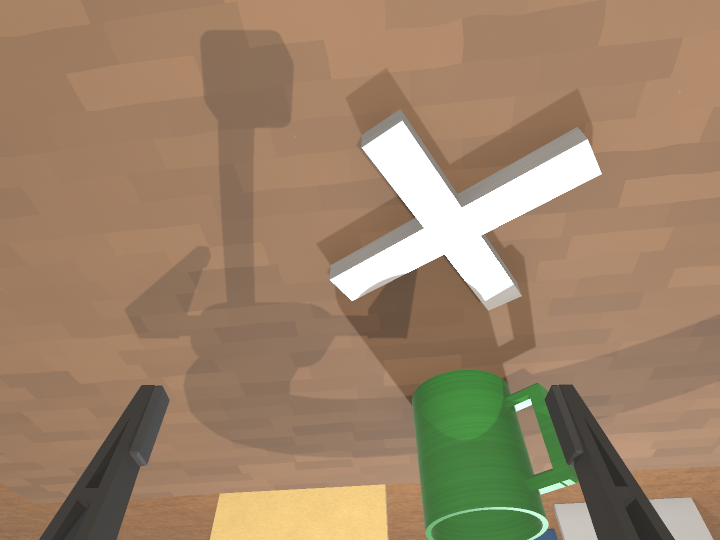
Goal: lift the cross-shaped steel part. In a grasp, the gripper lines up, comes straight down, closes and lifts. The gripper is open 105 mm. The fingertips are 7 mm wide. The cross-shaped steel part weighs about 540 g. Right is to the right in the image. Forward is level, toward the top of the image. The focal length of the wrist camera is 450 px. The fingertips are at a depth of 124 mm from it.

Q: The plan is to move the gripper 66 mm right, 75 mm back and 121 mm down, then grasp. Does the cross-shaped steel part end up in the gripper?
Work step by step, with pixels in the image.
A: Open fingertips: (380, 284) and (558, 284)
Their height above the table: 8 mm
Way in: a finger hits the cross-shaped steel part at (380, 286).
Answer: No

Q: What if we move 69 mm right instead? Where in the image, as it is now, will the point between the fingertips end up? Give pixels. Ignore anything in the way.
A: (607, 391)

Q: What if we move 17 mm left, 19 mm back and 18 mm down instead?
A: (305, 377)

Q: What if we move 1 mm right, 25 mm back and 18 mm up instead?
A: (361, 498)

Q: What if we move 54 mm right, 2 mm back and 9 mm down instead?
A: (542, 369)

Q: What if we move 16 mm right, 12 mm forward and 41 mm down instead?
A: (405, 261)

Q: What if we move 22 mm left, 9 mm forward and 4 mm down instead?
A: (274, 360)

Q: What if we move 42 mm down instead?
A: (357, 286)
